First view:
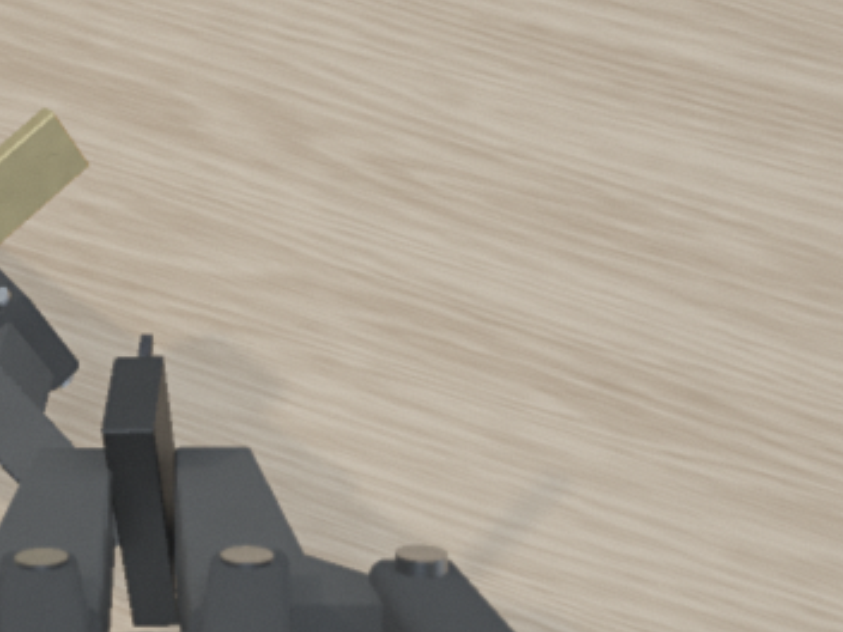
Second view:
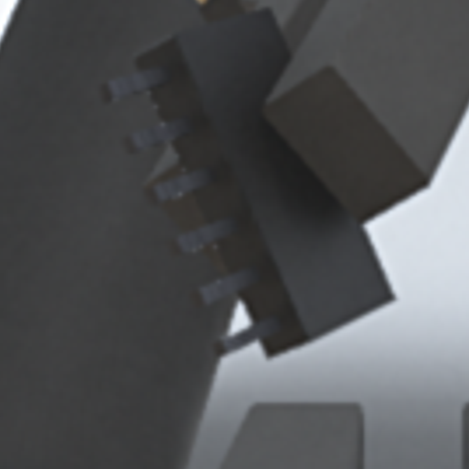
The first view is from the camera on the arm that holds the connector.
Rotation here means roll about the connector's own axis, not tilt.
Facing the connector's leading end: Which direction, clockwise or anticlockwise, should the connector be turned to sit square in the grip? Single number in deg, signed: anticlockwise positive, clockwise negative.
6
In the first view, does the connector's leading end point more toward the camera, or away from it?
away
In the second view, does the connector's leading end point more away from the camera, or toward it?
toward
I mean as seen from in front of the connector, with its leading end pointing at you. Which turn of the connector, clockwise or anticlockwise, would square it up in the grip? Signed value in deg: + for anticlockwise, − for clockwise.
6
